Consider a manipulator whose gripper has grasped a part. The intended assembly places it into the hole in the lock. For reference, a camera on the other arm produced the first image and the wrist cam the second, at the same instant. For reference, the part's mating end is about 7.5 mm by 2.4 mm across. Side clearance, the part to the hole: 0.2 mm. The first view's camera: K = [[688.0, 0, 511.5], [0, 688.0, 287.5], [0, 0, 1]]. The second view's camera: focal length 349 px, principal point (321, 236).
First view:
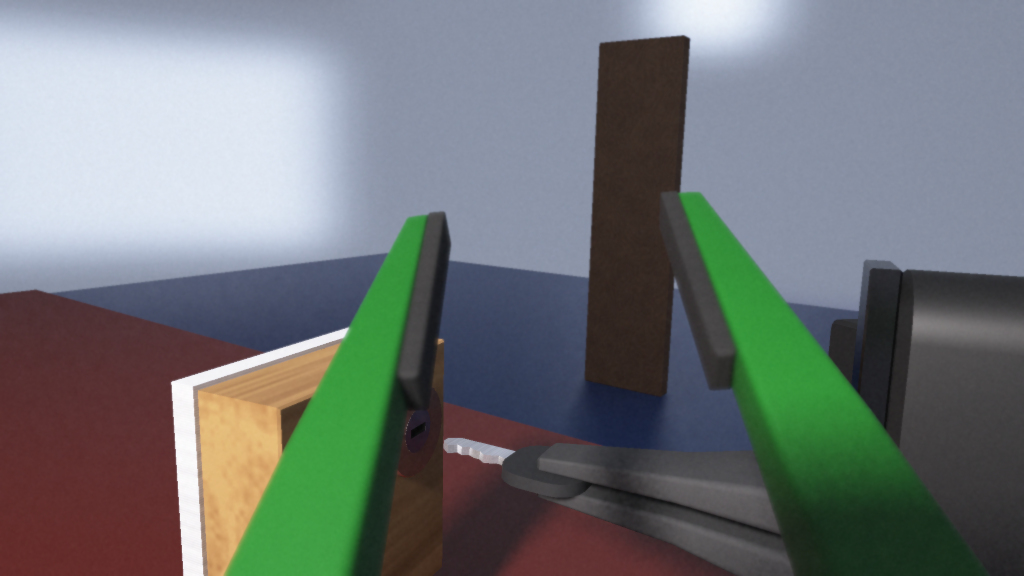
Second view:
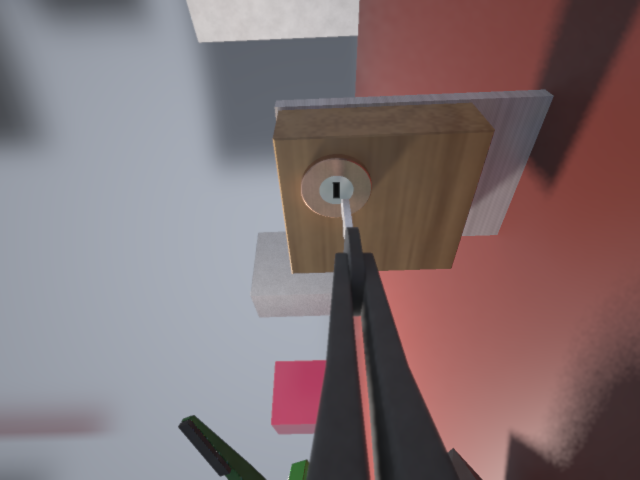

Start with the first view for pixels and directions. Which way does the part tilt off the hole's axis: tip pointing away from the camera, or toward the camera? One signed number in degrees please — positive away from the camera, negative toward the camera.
1
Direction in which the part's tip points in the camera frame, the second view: [-0.03, -0.70, 0.72]
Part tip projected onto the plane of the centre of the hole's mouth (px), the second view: (343, 188)

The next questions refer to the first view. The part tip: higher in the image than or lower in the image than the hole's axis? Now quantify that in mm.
Lower, 2.0 mm
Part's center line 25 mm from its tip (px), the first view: (521, 462)
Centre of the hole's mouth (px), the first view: (418, 430)
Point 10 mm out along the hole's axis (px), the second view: (337, 205)
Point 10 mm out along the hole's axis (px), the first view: (447, 436)
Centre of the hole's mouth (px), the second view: (336, 190)
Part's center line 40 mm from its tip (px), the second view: (354, 287)
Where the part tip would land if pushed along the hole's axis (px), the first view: (420, 437)
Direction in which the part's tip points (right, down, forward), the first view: [-0.89, -0.12, 0.45]
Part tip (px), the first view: (445, 443)
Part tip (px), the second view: (344, 201)

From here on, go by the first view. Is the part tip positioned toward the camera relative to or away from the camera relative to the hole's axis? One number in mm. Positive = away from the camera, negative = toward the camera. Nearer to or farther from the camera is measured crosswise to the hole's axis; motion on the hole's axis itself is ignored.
2.1

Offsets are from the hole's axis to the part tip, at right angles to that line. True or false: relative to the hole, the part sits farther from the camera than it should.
True
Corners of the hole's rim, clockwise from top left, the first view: (410, 430), (425, 421), (425, 430), (410, 439)
